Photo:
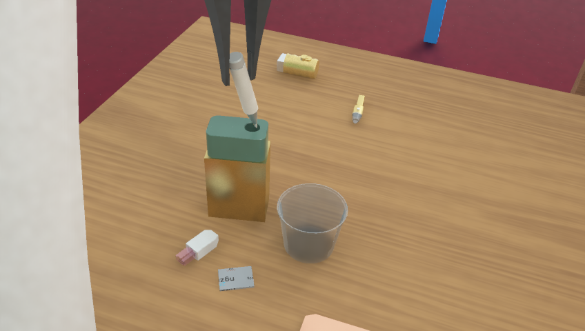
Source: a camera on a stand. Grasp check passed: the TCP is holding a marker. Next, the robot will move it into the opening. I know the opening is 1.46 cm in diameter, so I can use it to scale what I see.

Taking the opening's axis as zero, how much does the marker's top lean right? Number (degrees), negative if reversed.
-12
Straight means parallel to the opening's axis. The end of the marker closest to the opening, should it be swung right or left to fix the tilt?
It should be swung left.
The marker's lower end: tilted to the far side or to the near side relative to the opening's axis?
Far side
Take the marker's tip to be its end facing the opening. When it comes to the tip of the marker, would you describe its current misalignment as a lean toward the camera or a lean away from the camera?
Away
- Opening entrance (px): (252, 126)
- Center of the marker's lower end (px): (256, 127)
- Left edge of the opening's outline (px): (244, 126)
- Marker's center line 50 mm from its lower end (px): (244, 90)
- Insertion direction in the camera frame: [-0.05, 0.76, 0.65]
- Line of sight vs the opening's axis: 54°
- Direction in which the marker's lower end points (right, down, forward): [0.15, 0.60, 0.78]
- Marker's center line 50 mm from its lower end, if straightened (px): (256, 82)
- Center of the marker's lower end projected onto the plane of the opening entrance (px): (256, 127)
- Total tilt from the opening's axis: 17°
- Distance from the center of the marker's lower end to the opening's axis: 4.0 mm
